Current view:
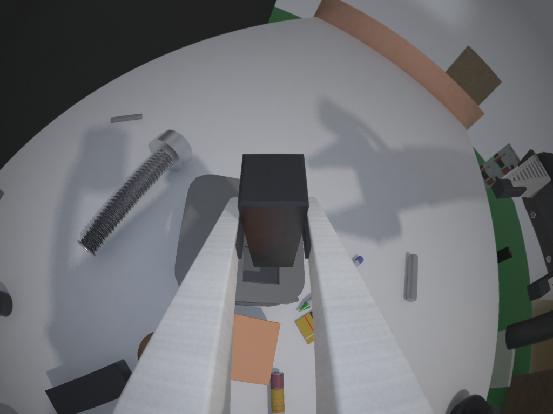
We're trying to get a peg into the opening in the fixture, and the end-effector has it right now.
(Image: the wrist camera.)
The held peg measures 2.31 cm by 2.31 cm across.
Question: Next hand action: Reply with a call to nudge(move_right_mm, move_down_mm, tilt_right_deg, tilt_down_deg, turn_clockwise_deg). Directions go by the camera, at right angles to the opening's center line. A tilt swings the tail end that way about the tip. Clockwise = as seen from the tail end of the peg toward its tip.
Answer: nudge(0.2, 2.2, 18, 1, 0)
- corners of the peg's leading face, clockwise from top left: [257, 234], [289, 234], [290, 266], [256, 266]
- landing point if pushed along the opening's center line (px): [261, 261]
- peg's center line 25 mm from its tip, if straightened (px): [288, 235]
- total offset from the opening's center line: 2 mm
